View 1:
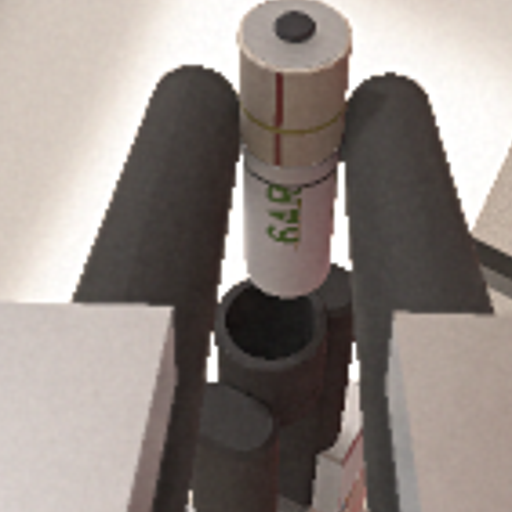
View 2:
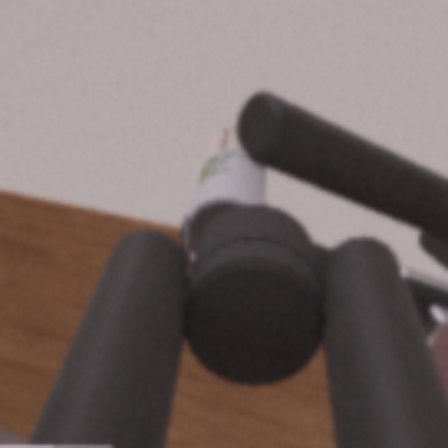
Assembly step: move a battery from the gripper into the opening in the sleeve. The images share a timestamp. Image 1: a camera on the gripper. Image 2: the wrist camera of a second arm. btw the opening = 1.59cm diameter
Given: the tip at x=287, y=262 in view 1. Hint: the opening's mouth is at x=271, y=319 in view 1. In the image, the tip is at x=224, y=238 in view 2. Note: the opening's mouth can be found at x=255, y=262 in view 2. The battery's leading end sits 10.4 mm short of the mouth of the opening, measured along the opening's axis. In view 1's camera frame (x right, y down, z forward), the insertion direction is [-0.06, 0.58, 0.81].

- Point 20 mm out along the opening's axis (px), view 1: x=271, y=253
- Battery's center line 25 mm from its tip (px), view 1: x=290, y=164
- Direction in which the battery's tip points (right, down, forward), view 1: [-0.06, 0.58, 0.81]
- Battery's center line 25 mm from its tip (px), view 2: x=230, y=194
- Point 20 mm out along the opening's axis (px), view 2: x=257, y=221
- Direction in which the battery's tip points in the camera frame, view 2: [0.03, 0.51, -0.86]
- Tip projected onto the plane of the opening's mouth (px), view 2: x=221, y=261
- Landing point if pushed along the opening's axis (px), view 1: x=286, y=296
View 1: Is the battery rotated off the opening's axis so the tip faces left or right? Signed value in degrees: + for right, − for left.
0
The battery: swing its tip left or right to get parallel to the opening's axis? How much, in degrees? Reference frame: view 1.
0°
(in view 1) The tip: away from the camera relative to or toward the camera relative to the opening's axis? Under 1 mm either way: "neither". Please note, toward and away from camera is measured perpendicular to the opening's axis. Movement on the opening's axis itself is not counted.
Away
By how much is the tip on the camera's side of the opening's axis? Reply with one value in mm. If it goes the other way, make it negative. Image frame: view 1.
-4.9
